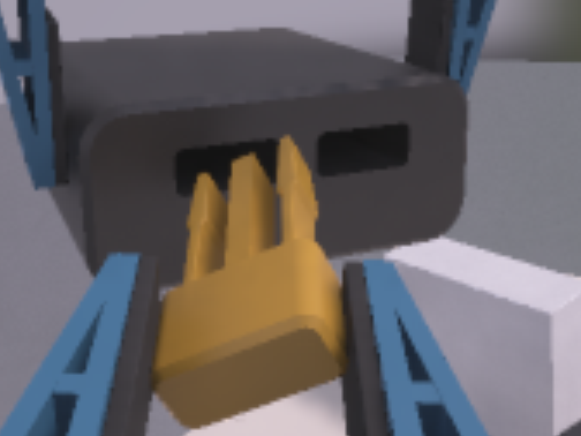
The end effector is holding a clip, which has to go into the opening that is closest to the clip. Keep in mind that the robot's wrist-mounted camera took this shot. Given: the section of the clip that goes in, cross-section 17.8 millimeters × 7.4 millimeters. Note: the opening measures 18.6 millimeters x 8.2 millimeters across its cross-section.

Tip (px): (253, 174)
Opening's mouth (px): (228, 167)
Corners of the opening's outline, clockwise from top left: (174, 150), (279, 137), (280, 183), (176, 198)
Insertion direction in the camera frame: [-0.37, -0.24, 0.90]
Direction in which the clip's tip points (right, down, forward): [0.01, -0.49, 0.87]
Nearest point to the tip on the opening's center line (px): (253, 186)
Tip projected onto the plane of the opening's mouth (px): (228, 155)
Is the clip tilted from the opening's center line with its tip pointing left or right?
Right
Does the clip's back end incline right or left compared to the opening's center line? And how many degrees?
Left, 22 degrees
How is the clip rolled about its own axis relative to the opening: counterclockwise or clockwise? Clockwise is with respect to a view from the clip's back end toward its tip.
Counterclockwise
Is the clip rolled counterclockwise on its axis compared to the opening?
Yes
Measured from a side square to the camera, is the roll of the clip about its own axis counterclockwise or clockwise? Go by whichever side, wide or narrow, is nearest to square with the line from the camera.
Counterclockwise
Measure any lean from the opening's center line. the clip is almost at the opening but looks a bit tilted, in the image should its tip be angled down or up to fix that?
its tip should be angled down.
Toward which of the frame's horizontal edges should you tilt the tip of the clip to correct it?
Toward the bottom edge
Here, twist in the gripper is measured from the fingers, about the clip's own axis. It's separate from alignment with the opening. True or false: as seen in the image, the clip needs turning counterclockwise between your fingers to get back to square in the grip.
False
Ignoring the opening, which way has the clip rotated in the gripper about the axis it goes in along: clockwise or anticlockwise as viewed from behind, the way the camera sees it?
anticlockwise
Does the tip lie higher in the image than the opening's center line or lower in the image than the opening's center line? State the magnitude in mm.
Higher, 2 mm
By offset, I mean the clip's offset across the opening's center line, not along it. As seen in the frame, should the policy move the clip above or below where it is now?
Below
